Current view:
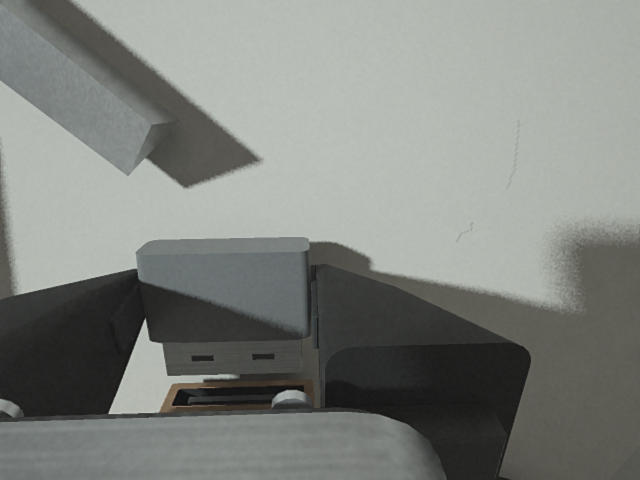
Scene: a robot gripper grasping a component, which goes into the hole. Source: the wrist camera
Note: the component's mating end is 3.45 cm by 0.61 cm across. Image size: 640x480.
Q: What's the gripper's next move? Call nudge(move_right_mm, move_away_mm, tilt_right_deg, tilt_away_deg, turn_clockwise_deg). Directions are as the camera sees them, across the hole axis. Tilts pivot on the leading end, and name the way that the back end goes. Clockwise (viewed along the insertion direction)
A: nudge(0.1, 0.0, 0, 0, 0)
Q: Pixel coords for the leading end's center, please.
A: x=236, y=367
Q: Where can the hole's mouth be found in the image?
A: x=239, y=395
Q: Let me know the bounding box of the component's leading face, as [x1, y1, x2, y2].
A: [166, 358, 302, 376]
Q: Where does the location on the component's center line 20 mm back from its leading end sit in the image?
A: x=230, y=299
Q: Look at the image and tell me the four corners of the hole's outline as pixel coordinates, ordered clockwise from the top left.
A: x=178, y=388, x=304, y=385, x=304, y=402, x=170, y=406
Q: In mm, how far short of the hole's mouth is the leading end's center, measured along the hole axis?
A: 9.3 mm
